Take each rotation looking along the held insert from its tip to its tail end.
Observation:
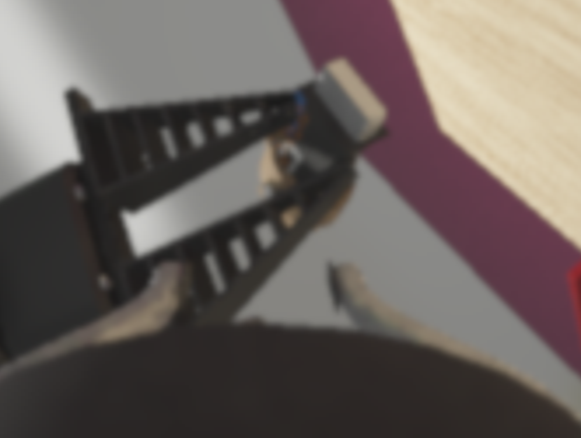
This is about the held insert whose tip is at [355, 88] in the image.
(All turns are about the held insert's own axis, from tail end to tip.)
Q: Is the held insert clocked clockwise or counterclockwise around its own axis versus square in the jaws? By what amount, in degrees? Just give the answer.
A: counterclockwise, 13°
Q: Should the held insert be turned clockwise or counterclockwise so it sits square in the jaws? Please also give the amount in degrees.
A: clockwise, 13°
